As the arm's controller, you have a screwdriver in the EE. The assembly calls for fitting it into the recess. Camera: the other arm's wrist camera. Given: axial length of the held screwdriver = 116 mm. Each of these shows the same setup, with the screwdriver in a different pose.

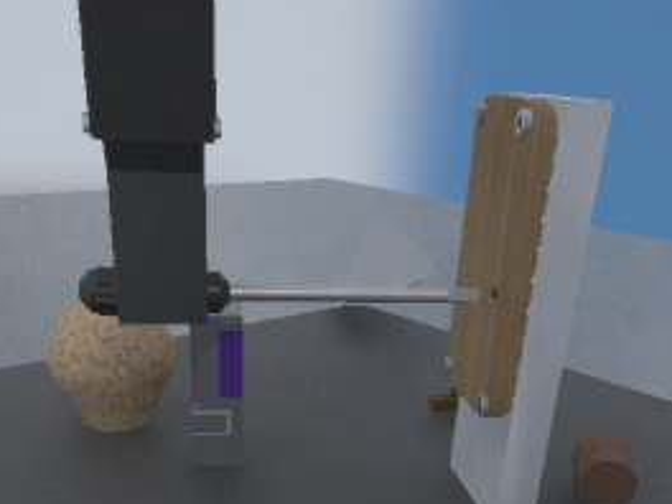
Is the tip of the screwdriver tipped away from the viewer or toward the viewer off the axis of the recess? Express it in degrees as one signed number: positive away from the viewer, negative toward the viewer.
0.0

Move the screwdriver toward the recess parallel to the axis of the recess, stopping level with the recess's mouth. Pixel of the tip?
(494, 295)

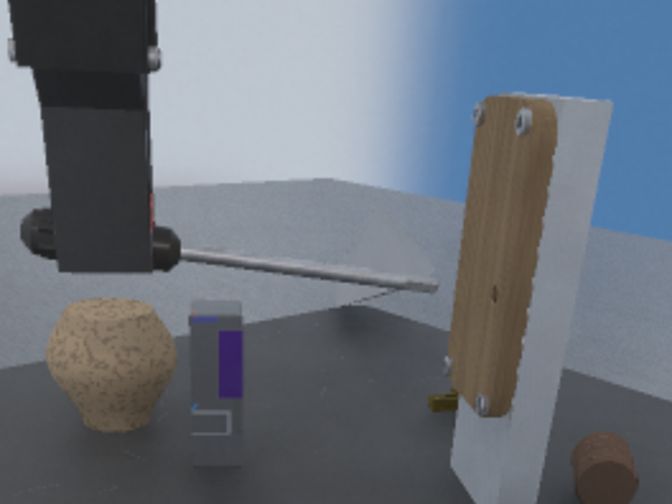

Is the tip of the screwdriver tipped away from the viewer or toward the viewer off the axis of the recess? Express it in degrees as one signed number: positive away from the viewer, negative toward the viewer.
1.5

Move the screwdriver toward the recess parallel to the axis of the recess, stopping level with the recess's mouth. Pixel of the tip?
(497, 287)

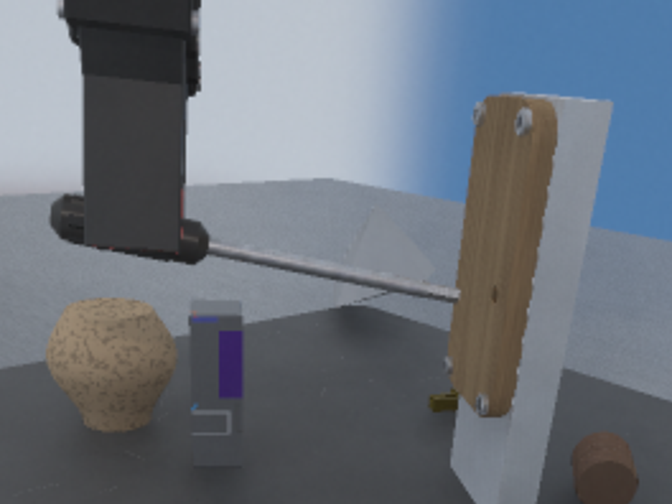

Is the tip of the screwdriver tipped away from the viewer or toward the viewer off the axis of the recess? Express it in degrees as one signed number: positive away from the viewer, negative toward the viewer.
2.4

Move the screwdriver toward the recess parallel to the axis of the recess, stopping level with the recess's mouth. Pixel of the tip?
(495, 296)

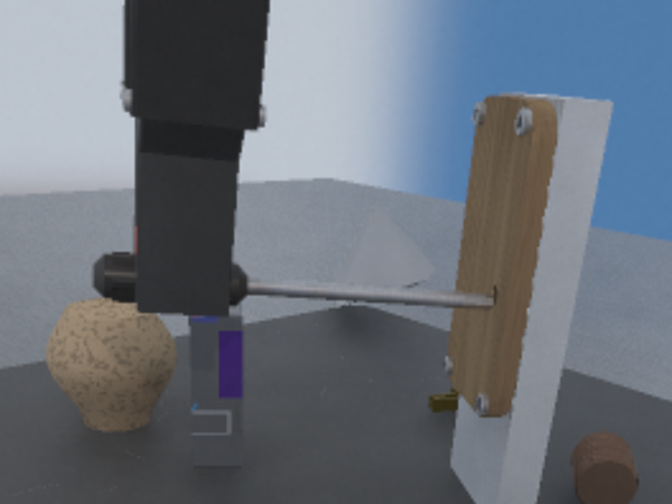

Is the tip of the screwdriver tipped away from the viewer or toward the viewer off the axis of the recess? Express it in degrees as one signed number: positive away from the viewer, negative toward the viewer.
4.8

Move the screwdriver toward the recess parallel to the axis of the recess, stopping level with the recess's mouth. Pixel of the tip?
(493, 302)

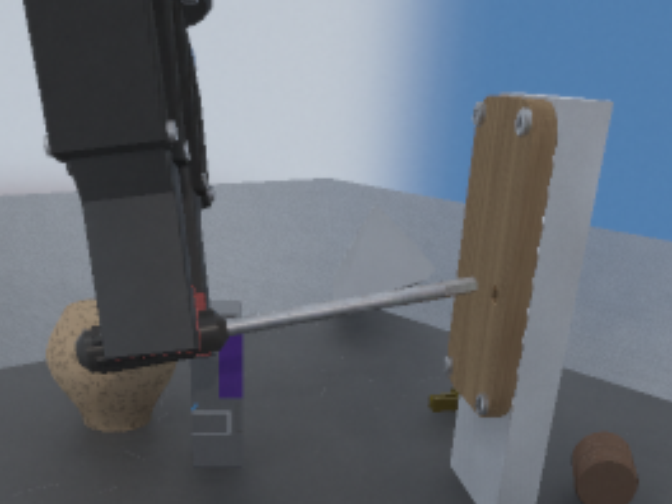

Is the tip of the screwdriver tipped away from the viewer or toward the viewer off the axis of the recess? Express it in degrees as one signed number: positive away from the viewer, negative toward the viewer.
3.0

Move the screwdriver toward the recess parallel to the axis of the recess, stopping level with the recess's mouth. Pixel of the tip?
(498, 284)

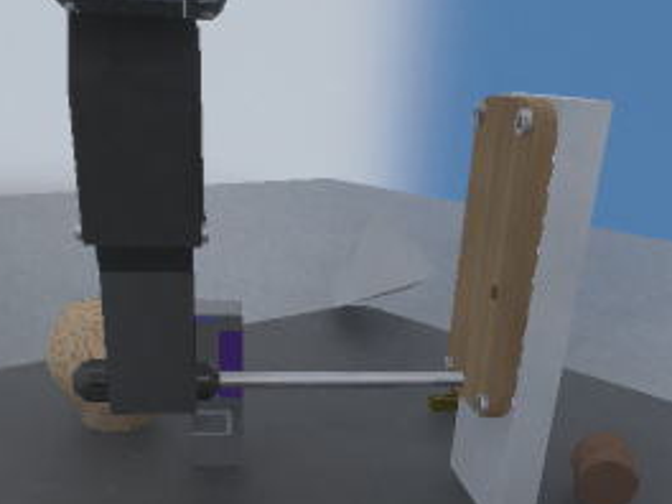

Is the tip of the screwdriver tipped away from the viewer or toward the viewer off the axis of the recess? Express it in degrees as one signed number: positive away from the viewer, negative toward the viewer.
0.0

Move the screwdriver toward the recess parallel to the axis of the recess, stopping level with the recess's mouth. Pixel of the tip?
(487, 379)

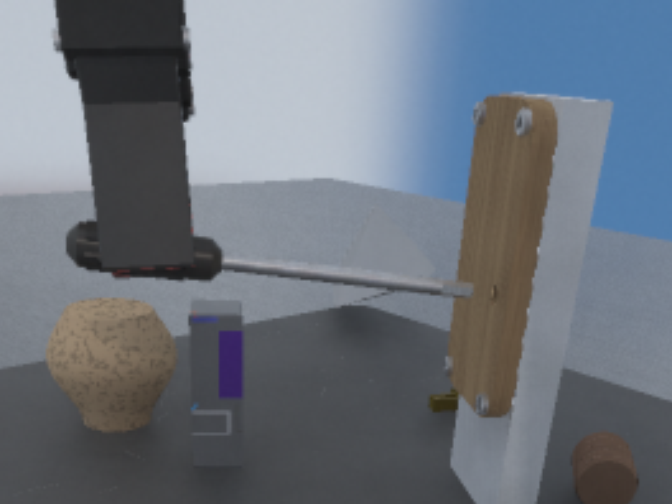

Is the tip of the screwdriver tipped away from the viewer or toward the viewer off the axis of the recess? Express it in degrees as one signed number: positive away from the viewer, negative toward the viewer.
1.7

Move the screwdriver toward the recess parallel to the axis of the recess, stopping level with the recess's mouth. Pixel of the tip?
(494, 291)

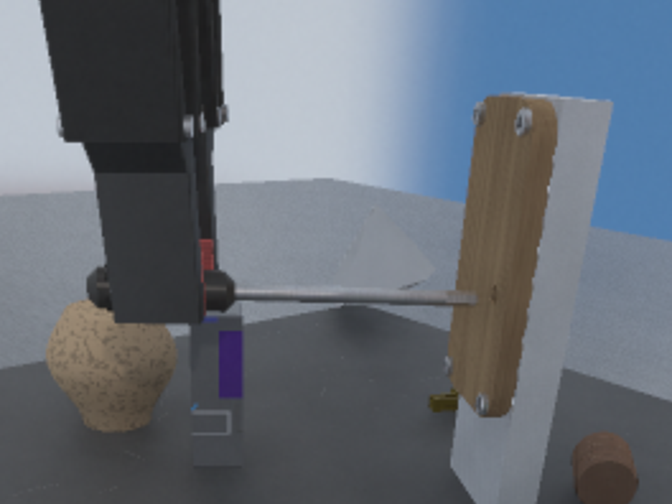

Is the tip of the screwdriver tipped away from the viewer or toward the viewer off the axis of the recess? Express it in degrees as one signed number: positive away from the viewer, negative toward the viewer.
2.5

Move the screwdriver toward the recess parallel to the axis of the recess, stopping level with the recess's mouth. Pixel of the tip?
(484, 299)
